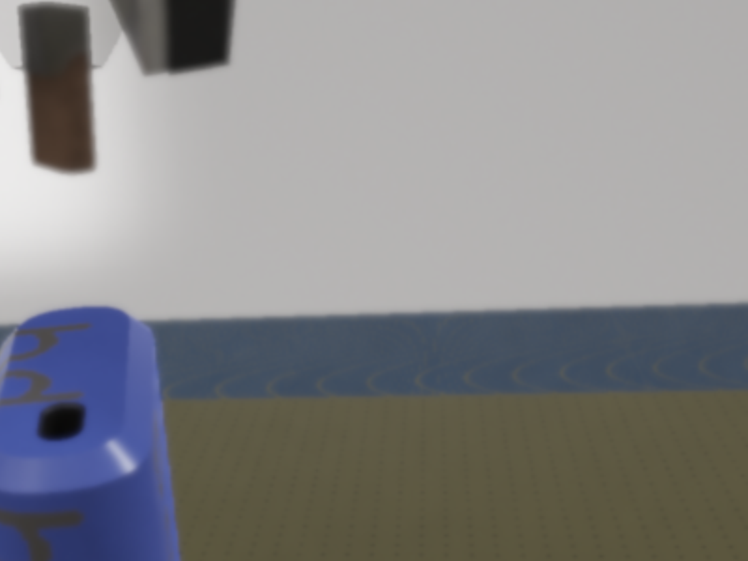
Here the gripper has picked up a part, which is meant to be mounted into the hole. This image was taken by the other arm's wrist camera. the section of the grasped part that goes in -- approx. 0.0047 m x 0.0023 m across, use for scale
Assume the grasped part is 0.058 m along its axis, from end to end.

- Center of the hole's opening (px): (61, 421)
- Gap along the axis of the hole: 18.4 mm
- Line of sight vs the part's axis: 77°

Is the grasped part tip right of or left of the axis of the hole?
Right

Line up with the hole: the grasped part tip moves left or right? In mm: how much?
2.4 mm left
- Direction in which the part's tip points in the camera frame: [0.04, 0.88, 0.48]
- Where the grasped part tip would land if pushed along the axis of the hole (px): (106, 462)
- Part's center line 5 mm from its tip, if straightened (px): (49, 72)
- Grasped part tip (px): (63, 166)

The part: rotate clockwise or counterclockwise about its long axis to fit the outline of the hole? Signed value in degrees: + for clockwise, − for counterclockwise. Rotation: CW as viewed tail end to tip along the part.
38

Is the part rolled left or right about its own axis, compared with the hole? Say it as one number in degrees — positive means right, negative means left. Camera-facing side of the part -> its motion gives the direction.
38

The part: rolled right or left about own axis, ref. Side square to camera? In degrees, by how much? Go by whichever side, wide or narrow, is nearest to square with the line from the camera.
33° right
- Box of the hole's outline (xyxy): [40, 403, 81, 439]

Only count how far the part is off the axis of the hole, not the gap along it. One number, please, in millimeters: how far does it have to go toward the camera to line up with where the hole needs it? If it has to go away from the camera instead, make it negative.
-6.5 mm

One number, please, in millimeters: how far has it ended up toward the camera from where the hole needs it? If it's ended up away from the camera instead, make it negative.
+6.5 mm
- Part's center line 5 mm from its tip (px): (57, 70)

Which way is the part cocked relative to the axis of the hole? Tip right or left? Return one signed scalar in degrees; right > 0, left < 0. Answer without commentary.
-5

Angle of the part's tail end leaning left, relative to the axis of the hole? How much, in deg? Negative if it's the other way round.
-5
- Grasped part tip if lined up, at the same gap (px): (15, 141)

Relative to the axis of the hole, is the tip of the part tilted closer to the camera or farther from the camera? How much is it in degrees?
3° closer

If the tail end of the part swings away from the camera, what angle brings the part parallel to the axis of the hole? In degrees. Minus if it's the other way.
-3
